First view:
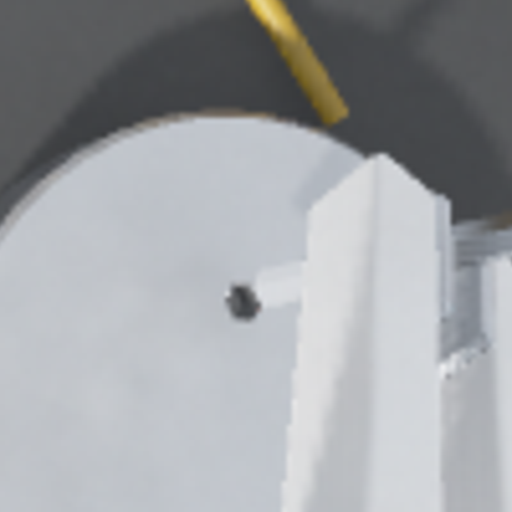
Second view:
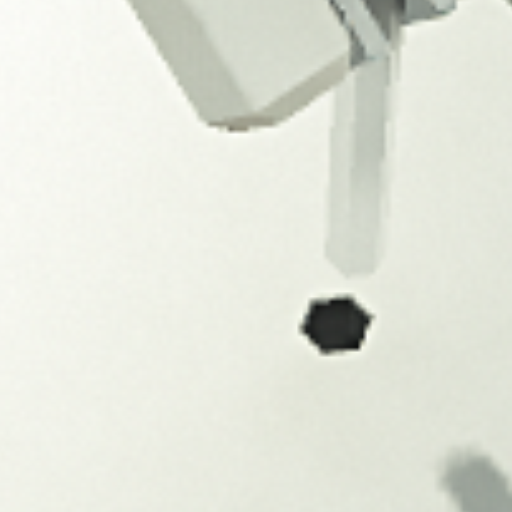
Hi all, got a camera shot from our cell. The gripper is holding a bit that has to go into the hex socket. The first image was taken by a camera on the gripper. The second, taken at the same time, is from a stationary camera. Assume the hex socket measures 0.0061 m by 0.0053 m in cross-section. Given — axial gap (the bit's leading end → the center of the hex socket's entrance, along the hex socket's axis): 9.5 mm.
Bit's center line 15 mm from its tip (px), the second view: (361, 163)
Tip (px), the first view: (267, 287)
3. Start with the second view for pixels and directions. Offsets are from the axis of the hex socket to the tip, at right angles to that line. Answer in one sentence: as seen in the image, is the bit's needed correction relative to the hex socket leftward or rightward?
Its needed correction is leftward.
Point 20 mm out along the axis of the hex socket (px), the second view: (336, 199)
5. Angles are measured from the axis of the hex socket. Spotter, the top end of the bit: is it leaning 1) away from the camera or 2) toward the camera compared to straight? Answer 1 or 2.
2
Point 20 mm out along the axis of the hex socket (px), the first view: (316, 291)
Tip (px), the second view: (355, 254)
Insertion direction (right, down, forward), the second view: [0.04, 0.57, 0.82]
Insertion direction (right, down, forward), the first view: [-0.58, 0.12, 0.80]
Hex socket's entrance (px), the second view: (336, 323)
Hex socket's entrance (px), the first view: (244, 301)
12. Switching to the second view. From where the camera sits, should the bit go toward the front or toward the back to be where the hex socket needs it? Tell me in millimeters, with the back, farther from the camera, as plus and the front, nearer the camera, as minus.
-1 mm
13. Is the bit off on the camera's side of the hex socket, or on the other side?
the other side
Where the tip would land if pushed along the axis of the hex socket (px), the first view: (235, 292)
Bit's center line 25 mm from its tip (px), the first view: (370, 265)
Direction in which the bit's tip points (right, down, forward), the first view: [-0.61, 0.16, 0.78]
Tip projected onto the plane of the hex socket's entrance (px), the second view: (355, 312)
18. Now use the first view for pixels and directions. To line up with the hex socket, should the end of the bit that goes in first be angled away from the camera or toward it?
away
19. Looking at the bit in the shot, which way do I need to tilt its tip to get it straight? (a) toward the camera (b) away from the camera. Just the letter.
b
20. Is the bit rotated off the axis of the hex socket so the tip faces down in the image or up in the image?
Down
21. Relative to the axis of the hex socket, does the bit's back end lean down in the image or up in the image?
Up
